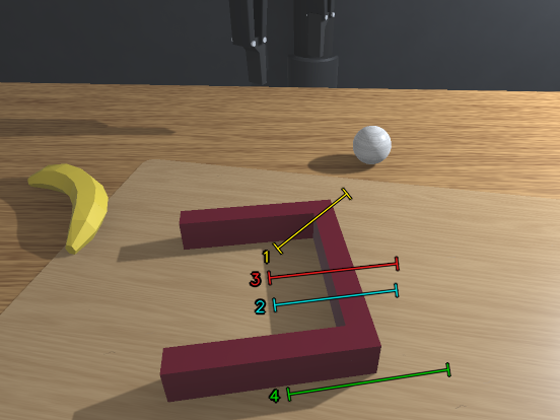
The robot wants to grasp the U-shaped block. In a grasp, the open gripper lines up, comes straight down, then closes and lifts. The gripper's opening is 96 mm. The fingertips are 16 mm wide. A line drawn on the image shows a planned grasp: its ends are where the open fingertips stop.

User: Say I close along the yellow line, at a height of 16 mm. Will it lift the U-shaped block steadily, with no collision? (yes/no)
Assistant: yes
